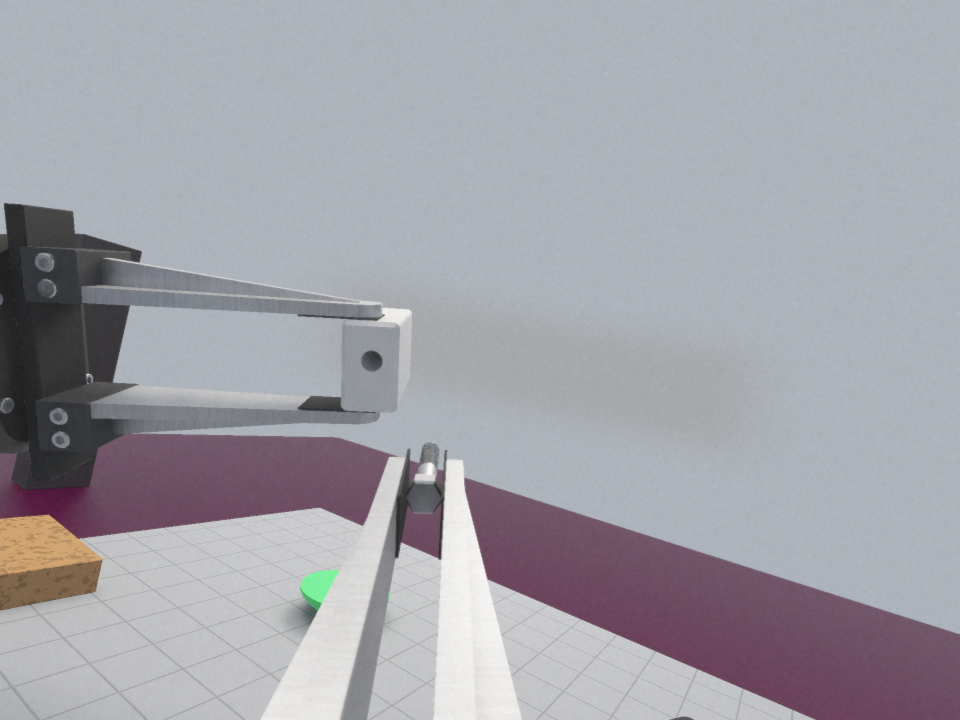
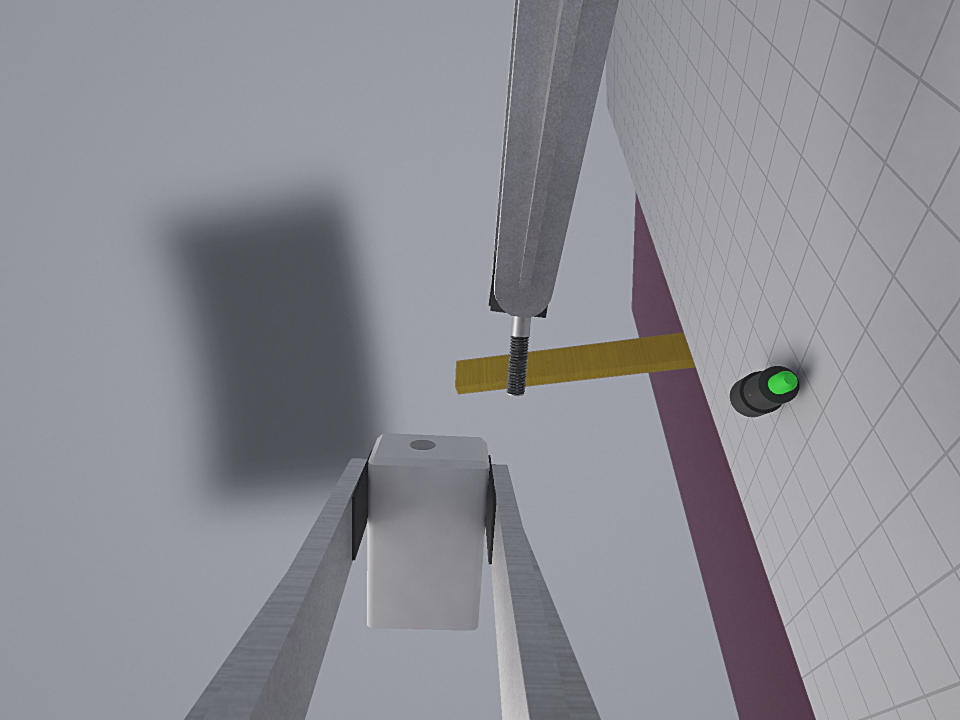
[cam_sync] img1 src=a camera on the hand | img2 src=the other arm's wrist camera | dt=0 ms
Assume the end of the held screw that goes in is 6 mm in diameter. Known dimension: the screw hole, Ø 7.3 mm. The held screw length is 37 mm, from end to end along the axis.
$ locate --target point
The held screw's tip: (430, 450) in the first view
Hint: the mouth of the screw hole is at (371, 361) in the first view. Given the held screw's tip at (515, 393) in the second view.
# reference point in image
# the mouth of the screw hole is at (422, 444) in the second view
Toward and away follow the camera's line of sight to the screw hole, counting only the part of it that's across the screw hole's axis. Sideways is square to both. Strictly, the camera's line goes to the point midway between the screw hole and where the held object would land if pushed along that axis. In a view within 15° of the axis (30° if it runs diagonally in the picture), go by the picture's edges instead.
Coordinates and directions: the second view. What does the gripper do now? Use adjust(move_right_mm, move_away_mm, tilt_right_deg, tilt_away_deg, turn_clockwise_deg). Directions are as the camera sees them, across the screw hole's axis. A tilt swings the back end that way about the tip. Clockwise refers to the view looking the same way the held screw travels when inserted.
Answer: adjust(-26.3, -22.6, 0, 0, 0)
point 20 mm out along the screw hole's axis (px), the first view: (361, 373)
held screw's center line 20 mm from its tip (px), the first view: (427, 473)
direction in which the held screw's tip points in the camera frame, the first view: [-0.05, -0.19, 0.98]
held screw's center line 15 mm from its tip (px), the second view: (519, 346)
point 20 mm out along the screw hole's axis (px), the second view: (425, 375)
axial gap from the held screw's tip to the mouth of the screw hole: 9 mm
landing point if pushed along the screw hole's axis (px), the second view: (513, 421)
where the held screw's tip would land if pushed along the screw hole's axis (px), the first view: (431, 440)

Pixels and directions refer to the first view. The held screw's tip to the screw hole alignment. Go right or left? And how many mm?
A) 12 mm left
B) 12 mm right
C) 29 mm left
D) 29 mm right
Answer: C
